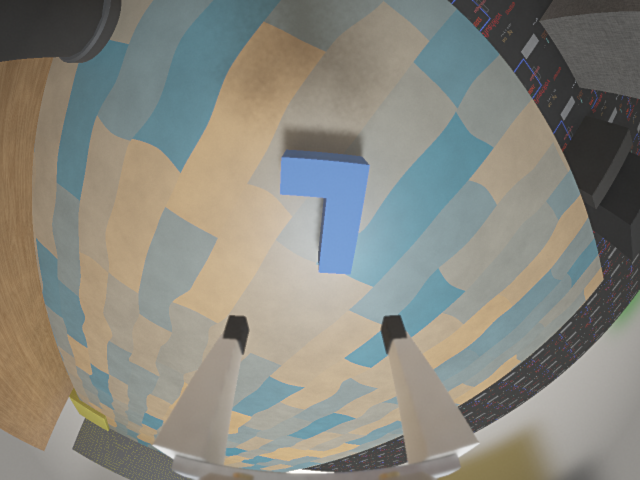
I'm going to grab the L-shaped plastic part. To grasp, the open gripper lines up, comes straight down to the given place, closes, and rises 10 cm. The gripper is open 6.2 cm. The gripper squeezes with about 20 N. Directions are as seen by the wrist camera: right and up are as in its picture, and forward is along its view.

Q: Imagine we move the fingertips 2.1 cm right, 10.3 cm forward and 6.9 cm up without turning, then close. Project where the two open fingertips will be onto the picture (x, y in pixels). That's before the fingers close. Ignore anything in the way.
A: [305, 203] and [378, 204]

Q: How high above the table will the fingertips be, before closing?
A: 1.5 cm

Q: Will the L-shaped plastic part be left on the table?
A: No
